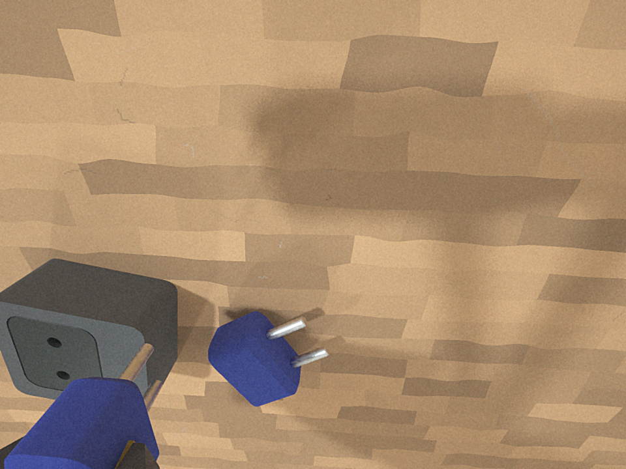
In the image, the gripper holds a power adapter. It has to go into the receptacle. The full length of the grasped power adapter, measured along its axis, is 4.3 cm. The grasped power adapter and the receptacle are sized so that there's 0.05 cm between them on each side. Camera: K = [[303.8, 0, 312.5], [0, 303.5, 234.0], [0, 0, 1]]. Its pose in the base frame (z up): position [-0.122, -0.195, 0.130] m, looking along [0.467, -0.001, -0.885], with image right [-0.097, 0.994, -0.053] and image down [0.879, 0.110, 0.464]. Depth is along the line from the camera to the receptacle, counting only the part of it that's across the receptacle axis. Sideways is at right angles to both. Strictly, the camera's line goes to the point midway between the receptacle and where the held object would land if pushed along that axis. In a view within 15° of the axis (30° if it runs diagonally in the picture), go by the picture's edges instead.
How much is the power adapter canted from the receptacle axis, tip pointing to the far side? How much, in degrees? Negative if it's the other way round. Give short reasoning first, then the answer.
Tip at [153, 365]
30 mm back along its center line: [98, 454]
If it were straight, that would be at [98, 455]
The difference has a component of 0.7 px to the near side
At about 1.9 px/mm, that's 0.7 / 1.9 = 0.4 mm
Its back end leans asin(0.4 / 30) = 1° that way, so its tip points to the far side
Answer: +1
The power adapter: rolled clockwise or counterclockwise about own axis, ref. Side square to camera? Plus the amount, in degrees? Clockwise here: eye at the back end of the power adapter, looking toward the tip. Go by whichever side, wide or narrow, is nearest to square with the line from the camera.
30° counterclockwise
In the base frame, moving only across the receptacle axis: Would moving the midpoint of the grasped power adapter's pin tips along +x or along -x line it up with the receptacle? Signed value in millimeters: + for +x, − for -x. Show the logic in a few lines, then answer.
Move right ≈ -28.4 mm, along [0.58, 0.82, 0.00]
Move to the far side ≈ 28.8 mm, along [0.82, -0.58, 0.00]
x: -28.4 × 0.58 + 28.8 × 0.82 = 7.1 mm
Answer: +7.1
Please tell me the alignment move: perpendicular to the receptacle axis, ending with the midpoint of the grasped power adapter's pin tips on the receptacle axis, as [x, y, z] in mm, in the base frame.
[7.3, -39.8, 0.0]
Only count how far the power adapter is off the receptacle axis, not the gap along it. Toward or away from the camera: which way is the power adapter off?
Toward the camera
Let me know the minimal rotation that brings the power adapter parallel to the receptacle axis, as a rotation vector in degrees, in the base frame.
[0, 1, 0]
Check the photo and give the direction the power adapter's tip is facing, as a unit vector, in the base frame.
[0.01, 0.00, -1.00]
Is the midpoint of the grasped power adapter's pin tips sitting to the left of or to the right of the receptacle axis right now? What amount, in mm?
28.4 mm right
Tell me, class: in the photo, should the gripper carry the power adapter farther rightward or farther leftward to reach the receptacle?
It should carry it farther leftward.
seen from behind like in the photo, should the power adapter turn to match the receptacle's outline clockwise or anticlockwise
clockwise
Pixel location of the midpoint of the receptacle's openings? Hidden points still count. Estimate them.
[59, 359]
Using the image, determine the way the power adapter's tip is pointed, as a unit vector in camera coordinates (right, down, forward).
[0.05, -0.45, 0.89]
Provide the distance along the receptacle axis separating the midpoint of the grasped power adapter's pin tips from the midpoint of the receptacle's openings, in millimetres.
3.2
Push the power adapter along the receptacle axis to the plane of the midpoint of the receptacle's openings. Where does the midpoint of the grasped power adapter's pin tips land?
[157, 358]
